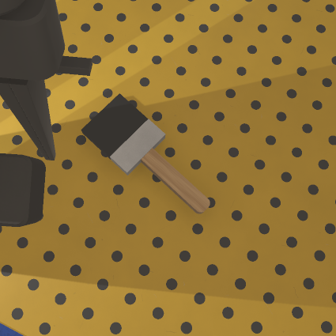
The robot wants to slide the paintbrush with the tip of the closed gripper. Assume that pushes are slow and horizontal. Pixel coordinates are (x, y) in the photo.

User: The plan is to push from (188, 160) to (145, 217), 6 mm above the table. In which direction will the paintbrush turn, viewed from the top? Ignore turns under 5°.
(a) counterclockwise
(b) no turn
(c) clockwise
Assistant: c
